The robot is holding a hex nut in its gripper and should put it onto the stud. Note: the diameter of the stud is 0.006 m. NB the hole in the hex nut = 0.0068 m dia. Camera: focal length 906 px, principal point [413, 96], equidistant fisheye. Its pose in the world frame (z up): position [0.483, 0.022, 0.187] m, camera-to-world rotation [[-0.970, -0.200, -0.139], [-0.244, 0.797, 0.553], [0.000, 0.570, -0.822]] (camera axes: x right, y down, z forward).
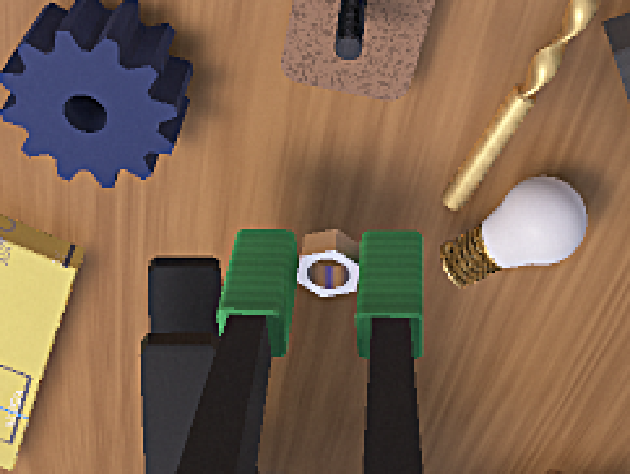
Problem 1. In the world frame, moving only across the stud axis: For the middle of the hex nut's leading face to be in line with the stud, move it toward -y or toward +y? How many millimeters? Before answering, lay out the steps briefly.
Move to the right ≈ -0.7 mm, along [-0.99, -0.11, 0.00]
Move further from the camera ≈ -4.7 mm, along [-0.11, 0.99, 0.00]
y: -0.7 × -0.11 + -4.7 × 0.99 = -4.6 mm
Final answer: 4.6 mm -y

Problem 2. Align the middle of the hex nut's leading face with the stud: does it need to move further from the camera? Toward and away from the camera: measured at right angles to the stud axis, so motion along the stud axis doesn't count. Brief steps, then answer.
Leading end at [330, 251], stud at [348, 49]
Gap along the axis ≈ 54.2 mm
Pushed straight on, it lands at [349, 68]
Its miss has a component of 19.2 px further from the camera
Scale that way ≈ 4.06 px/mm
Offset = 19.2 / 4.06 = 4.7 mm
Final answer: no

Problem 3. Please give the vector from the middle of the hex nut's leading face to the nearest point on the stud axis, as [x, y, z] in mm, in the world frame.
[1.3, -4.6, 0.0]

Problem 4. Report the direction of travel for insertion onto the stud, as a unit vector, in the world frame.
[0.00, 0.00, -1.00]

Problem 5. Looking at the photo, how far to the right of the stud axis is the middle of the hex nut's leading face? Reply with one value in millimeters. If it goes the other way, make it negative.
0.7
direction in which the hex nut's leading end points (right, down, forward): [0.00, -0.57, 0.82]
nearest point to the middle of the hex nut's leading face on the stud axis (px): [328, 230]
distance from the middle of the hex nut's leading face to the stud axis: 4.8 mm
